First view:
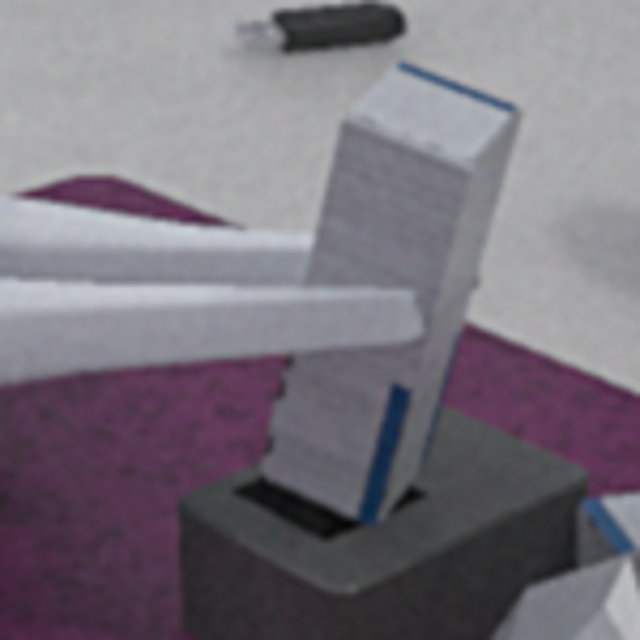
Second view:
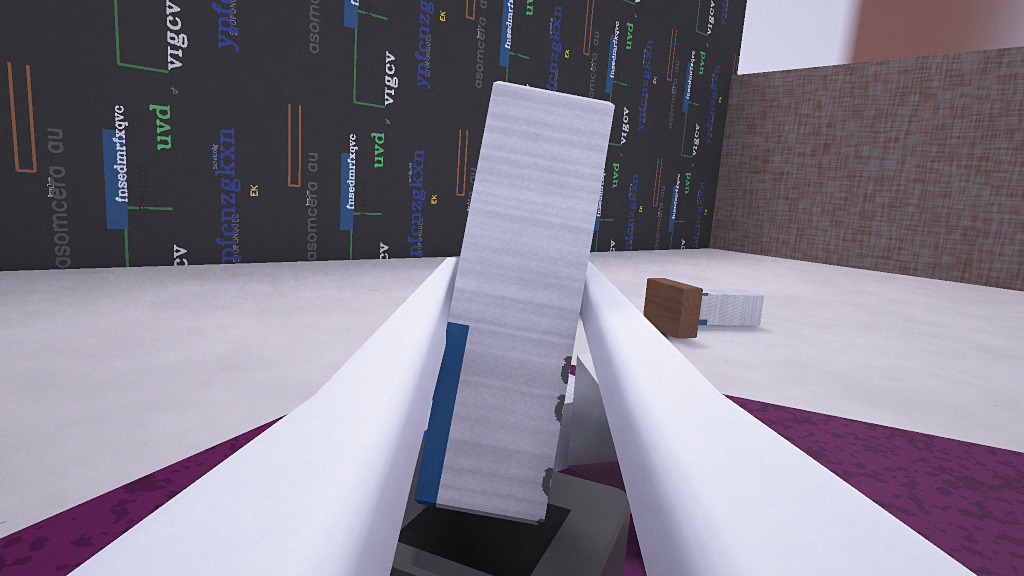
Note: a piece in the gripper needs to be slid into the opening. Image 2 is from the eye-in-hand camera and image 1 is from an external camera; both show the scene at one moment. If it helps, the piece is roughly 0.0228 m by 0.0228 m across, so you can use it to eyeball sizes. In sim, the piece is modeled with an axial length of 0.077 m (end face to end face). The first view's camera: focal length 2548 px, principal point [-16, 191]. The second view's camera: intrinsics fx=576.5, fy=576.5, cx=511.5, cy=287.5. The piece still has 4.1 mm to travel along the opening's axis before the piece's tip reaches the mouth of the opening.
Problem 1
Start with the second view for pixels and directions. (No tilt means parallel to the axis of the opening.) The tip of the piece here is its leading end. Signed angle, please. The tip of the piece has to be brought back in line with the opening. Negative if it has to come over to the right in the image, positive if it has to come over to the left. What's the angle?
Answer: -7°
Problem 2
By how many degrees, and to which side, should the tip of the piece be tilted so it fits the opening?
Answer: 7° to the right
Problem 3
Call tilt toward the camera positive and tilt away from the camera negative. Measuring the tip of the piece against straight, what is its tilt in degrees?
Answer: +15°
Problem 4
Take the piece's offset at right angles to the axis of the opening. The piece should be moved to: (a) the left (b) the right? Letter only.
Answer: b
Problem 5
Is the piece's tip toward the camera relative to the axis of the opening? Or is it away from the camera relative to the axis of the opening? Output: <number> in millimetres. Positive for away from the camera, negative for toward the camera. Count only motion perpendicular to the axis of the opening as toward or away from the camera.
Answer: 2
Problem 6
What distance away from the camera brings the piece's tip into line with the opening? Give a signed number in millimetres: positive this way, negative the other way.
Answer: -2
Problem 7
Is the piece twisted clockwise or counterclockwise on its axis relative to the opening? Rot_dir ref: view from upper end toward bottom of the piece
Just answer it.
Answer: Counterclockwise
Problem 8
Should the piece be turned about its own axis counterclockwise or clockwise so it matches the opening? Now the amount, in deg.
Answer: 23° clockwise
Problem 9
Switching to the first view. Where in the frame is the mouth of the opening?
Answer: [329, 492]
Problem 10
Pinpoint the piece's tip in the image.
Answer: [342, 470]
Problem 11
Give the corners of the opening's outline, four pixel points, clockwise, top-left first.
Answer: [227, 490], [332, 446], [431, 495], [325, 542]
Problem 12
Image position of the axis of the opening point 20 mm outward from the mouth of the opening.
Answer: [328, 392]
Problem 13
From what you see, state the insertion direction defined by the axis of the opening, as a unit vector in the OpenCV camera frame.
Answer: [0.06, 0.93, 0.36]
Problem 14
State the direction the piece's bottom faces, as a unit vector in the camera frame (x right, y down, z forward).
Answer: [-0.11, 0.82, 0.56]
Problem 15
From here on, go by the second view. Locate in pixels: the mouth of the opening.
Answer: [486, 523]
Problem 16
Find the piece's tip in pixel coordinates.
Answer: [479, 497]
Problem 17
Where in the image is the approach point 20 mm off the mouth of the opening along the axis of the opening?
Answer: [493, 424]
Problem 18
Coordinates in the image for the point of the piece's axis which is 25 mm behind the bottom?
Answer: [503, 368]
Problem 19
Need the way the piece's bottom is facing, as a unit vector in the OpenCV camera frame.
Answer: [-0.18, 0.98, -0.10]
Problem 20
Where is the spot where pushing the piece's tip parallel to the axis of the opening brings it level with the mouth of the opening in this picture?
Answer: [478, 517]
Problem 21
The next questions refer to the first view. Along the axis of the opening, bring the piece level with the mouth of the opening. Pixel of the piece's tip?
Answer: [342, 490]
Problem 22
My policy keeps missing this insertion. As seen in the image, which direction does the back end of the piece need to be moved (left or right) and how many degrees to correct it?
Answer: Left, 11 degrees
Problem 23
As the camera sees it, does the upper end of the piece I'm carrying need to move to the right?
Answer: No
